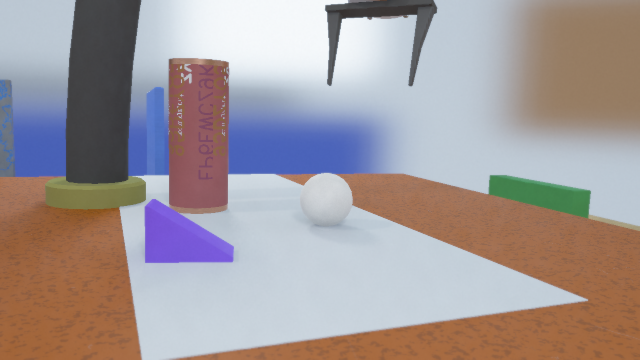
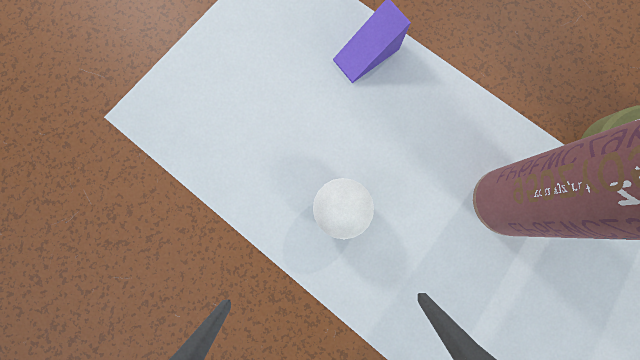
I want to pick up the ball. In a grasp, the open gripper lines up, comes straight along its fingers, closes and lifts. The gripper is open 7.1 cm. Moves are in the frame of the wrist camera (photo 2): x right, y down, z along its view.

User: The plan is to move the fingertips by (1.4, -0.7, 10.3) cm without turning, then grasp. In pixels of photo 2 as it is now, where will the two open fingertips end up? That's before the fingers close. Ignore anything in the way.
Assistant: (292, 235) and (390, 232)

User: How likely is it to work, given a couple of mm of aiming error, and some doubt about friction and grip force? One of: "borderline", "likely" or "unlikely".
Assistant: unlikely
